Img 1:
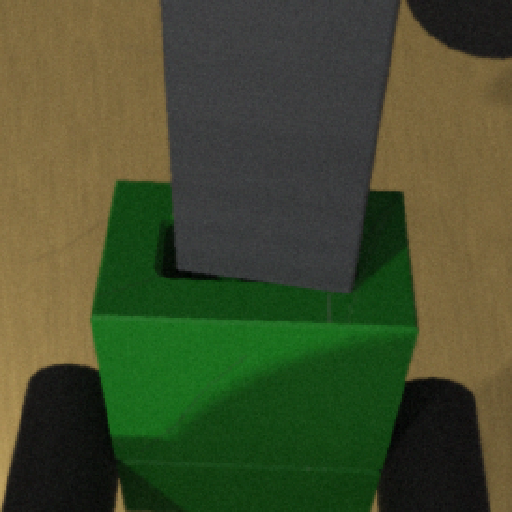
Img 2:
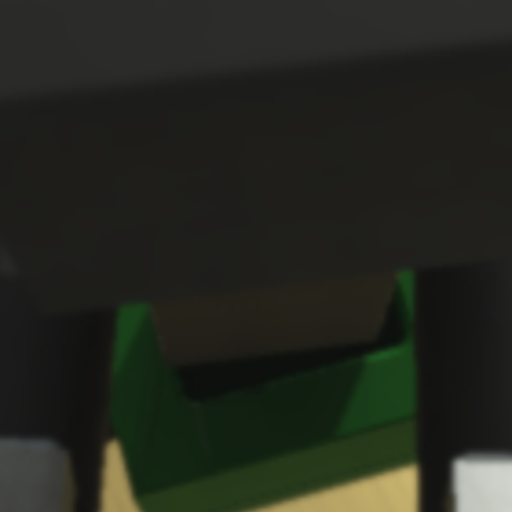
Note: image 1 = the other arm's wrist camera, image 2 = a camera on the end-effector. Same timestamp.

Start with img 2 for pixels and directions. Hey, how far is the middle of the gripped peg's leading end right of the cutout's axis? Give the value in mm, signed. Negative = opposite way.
-2

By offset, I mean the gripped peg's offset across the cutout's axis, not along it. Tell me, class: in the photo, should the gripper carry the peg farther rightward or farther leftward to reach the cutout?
It should carry it farther rightward.

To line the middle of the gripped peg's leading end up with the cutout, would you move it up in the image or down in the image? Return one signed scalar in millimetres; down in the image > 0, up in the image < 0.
1

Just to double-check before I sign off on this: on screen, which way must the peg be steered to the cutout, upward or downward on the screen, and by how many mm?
Downward, 1 mm

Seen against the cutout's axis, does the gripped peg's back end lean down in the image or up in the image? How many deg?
0 deg

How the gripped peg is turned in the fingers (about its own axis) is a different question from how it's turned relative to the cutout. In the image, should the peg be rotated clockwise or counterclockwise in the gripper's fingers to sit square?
clockwise

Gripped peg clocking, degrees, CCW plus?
+9°

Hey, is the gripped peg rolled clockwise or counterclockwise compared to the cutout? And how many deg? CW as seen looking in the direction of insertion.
clockwise, 8 deg
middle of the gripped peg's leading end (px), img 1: (268, 257)
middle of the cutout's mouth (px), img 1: (257, 248)
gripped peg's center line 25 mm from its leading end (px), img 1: (280, 37)
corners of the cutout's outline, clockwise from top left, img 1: (167, 218), (349, 225), (352, 281), (159, 273)
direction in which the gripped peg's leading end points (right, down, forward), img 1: [-0.02, 0.57, 0.82]
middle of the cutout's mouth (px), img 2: (285, 325)
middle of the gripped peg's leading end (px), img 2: (266, 313)
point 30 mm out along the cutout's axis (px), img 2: (292, 237)
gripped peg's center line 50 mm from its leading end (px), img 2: (272, 133)
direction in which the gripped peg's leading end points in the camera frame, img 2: [-0.03, 0.25, 0.97]
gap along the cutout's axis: 0 mm
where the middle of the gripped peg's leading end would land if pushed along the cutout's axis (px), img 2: (266, 313)
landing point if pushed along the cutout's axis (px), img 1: (268, 258)

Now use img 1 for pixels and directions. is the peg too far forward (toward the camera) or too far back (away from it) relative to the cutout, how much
too far forward, 1 mm

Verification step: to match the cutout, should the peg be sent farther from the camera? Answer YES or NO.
YES
